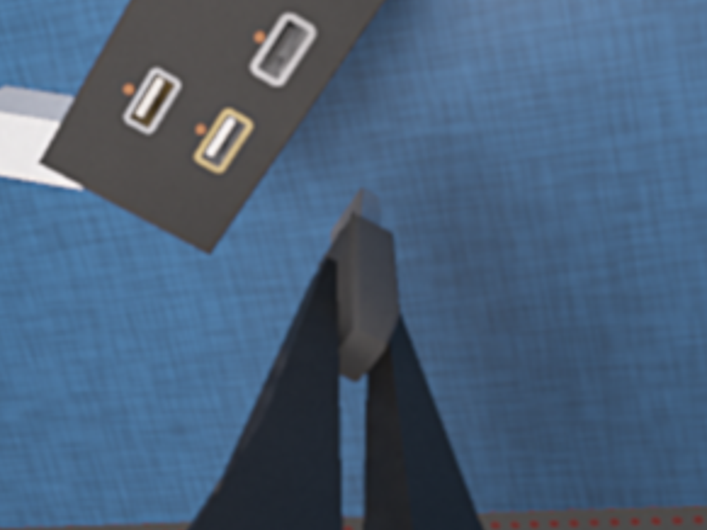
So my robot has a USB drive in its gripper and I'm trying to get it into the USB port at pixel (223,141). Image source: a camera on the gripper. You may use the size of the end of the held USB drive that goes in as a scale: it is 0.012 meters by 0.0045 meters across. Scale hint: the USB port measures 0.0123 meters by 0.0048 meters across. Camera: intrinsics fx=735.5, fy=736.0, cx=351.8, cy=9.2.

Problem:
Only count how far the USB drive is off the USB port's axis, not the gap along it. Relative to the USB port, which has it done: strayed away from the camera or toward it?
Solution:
away
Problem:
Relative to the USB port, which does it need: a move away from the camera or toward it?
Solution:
toward
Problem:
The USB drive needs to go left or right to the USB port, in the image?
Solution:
Left
